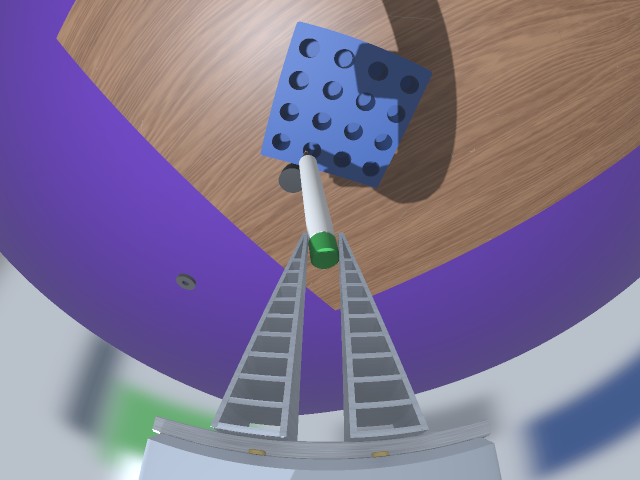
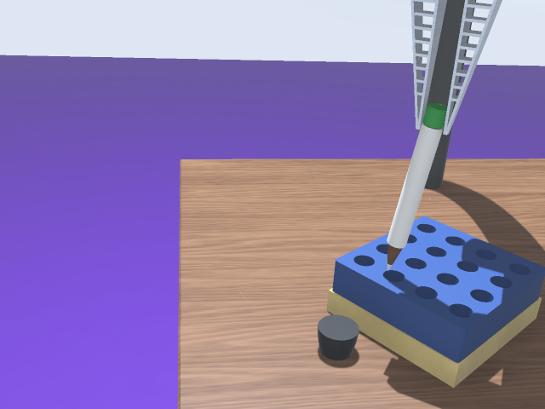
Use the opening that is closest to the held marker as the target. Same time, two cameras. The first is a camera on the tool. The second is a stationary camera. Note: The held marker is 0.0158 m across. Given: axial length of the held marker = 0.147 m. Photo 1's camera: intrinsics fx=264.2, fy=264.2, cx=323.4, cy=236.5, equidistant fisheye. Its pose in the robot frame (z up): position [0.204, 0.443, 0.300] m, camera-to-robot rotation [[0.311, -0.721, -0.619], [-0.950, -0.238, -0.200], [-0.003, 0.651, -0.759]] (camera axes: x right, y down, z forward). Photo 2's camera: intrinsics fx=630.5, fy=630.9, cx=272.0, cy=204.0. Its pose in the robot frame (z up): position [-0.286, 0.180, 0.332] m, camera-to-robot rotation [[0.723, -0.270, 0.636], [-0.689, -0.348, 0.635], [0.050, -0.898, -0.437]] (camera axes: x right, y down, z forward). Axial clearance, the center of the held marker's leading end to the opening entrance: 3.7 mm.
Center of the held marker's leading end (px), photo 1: [305, 151]
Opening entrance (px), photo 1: [312, 150]
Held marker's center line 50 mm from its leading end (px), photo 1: [309, 174]
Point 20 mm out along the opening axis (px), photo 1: [311, 158]
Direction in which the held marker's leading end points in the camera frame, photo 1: [-0.13, -0.65, 0.75]
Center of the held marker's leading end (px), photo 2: [387, 270]
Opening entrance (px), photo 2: [393, 276]
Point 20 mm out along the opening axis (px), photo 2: [397, 255]
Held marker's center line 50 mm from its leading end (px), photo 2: [403, 219]
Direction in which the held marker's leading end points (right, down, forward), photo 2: [-0.16, 0.86, 0.49]
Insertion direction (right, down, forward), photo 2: [-0.05, 0.90, 0.44]
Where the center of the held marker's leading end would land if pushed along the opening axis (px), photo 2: [387, 273]
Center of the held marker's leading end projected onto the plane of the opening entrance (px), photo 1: [306, 150]
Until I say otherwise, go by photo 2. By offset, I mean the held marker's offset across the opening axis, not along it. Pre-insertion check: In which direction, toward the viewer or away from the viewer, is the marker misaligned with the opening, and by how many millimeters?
Away from the viewer, 1.9 mm
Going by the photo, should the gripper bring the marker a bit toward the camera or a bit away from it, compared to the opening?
A bit toward the camera, 1.9 mm.
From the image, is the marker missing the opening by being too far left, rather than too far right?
Yes
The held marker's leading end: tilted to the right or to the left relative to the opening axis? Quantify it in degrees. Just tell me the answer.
Left, 7.1°
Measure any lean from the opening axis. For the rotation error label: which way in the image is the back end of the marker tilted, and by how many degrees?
Right, 7.1°
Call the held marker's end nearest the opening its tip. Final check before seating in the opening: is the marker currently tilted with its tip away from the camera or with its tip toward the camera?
It is tilted with its tip 2.3° away from the camera.
